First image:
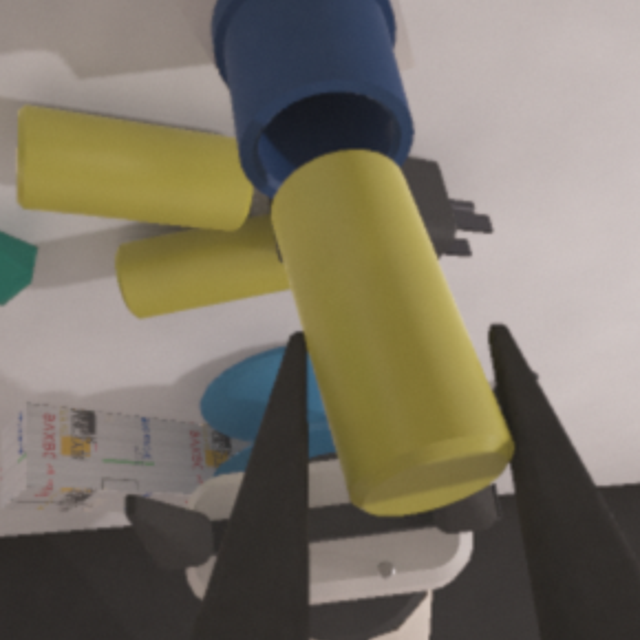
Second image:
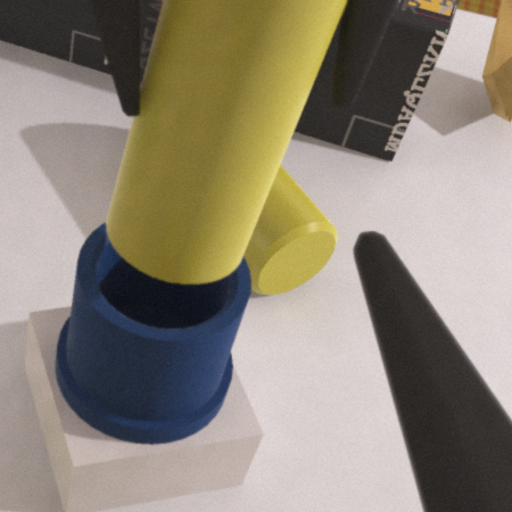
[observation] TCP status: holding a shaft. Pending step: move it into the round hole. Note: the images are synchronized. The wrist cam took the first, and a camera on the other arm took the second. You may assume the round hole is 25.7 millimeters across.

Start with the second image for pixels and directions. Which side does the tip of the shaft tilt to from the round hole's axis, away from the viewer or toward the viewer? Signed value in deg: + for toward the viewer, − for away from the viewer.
5.6
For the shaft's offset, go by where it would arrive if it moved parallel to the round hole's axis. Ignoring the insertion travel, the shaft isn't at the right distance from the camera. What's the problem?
It's too close to the camera.
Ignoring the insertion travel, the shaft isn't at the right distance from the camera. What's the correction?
Move it farther from the camera.
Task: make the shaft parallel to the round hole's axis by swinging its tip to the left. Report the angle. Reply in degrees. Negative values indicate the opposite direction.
-4.0
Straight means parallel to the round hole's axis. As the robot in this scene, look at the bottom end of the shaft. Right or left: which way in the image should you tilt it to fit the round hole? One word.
right
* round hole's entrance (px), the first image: (327, 149)
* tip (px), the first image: (336, 197)
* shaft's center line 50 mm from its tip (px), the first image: (419, 440)
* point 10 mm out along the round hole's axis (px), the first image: (336, 192)
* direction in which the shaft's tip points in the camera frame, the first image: [-0.25, -0.84, 0.47]
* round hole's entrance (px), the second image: (163, 271)
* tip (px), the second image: (172, 241)
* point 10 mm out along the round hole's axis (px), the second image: (172, 235)
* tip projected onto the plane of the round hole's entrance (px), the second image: (164, 277)
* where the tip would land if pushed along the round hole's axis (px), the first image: (327, 155)
